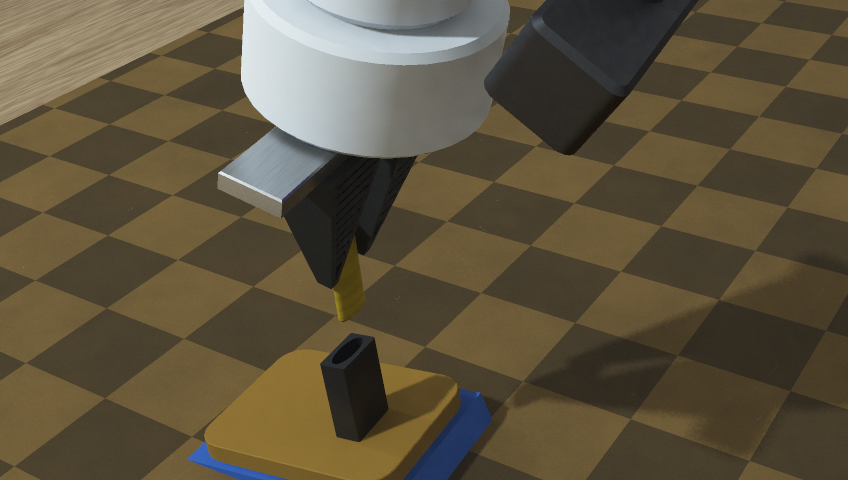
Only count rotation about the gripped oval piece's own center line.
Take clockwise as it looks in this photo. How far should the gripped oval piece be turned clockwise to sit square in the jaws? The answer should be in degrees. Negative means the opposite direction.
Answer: 5
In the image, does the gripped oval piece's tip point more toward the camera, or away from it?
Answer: away
